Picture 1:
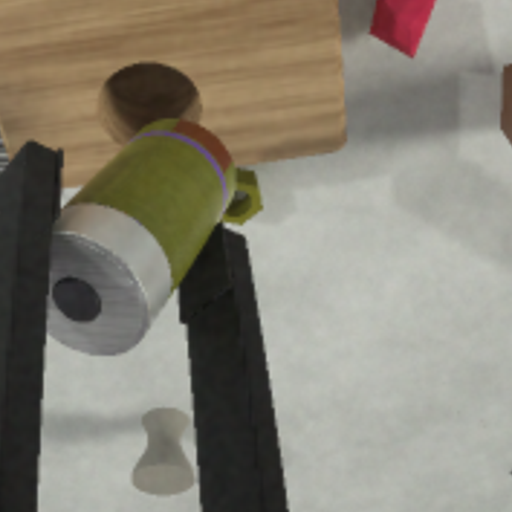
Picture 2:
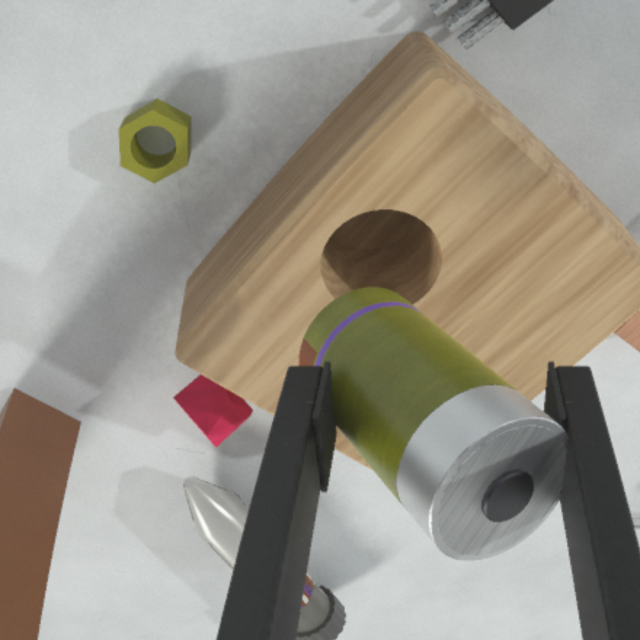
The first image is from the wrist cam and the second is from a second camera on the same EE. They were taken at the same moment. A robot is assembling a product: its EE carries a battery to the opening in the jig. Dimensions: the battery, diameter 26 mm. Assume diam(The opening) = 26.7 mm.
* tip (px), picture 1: [181, 171]
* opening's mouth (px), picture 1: [149, 109]
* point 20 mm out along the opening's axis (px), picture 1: [146, 153]
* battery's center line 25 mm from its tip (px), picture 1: [136, 226]
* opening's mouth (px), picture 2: [381, 263]
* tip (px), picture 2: [360, 348]
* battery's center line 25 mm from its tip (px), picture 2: [423, 411]
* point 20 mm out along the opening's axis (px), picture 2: [392, 314]
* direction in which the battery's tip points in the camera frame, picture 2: [-0.51, -0.50, 0.71]
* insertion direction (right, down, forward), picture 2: [-0.17, -0.66, 0.73]
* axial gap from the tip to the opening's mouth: 25 mm
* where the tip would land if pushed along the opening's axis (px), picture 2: [349, 280]
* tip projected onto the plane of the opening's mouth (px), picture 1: [180, 114]
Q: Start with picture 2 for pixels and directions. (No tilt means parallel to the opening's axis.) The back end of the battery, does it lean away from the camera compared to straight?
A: No
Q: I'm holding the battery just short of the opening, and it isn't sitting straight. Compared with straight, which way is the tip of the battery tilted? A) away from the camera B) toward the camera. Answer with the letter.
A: A
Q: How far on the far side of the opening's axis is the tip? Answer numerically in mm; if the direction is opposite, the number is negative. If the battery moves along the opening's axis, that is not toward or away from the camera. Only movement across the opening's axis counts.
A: 3
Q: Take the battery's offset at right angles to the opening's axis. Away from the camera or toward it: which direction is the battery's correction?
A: Toward the camera.
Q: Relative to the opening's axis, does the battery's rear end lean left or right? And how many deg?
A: 21° right
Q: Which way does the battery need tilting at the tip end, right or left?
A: Right
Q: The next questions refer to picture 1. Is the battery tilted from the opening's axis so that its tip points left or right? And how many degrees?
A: 21° right
